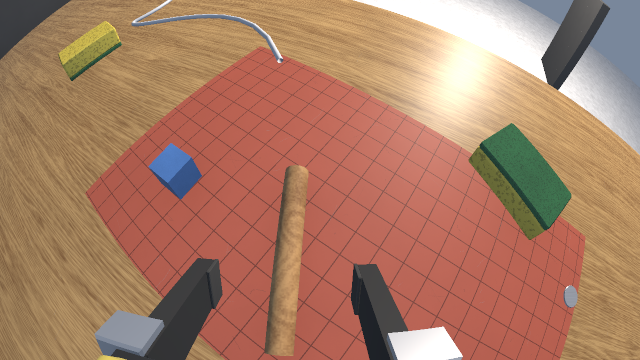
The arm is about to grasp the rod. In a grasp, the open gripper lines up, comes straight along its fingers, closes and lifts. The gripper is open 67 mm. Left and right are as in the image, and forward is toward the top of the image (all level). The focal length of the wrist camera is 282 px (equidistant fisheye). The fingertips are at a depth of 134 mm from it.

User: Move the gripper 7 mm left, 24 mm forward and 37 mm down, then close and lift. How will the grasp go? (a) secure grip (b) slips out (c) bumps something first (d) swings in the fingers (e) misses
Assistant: a
